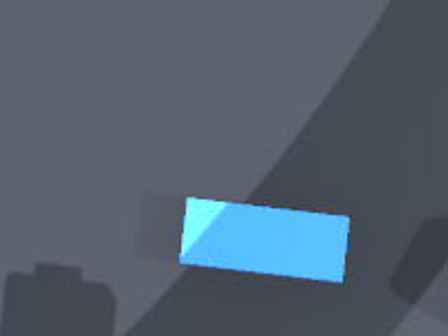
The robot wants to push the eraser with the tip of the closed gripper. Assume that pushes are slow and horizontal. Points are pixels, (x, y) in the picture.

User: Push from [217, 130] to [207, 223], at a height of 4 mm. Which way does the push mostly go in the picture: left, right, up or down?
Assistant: down

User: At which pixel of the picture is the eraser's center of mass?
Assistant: [263, 240]

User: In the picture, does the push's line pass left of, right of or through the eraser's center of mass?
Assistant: Left of it

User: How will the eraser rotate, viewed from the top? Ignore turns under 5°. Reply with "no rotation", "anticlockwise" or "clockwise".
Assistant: anticlockwise
